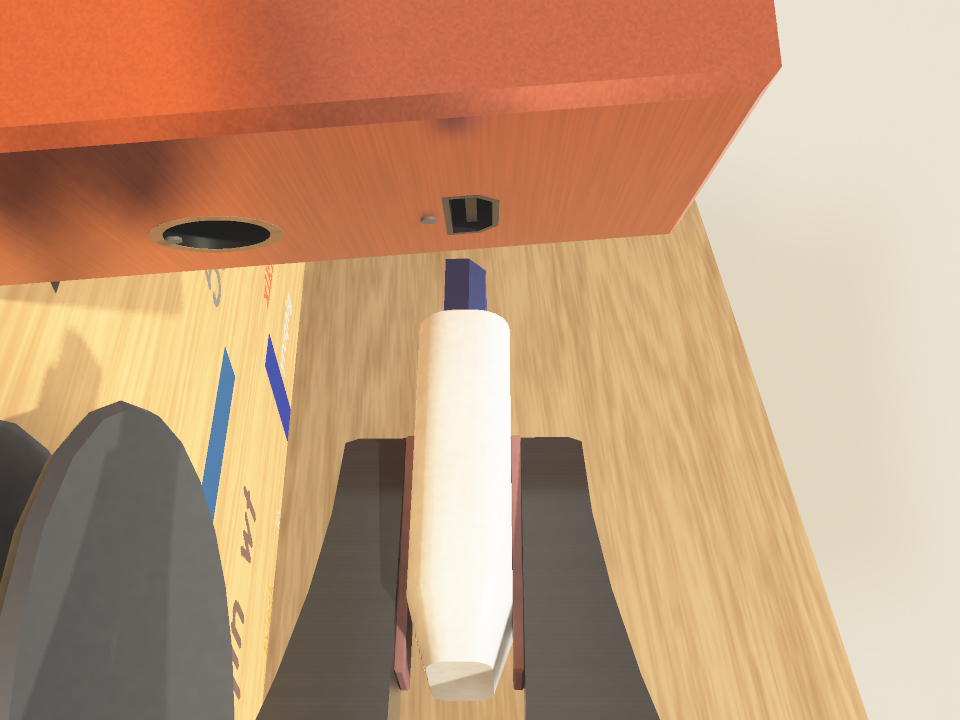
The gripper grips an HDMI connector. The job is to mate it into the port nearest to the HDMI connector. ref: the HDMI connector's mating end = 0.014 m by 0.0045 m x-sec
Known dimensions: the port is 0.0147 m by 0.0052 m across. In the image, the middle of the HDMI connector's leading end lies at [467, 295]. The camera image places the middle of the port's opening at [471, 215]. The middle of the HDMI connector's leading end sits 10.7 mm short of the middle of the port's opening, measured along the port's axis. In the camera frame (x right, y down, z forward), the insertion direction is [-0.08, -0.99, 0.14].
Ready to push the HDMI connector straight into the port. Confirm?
No. Swing the HDMI connector's tail end 4 degrees right and 27 degrees away from the camera, pivoting on its tip. Move the HDMI connector 1 mm right and 3 mm away from the camera. Then guide it straight in.
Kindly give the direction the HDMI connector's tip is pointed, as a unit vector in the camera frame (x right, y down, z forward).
[0.01, -0.83, 0.56]
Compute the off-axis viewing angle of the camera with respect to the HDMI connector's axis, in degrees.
52 degrees
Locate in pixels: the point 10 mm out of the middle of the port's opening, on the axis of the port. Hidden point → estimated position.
[477, 294]
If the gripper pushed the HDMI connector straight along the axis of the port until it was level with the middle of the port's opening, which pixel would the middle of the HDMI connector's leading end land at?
[461, 208]
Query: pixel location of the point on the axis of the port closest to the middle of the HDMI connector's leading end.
[478, 300]
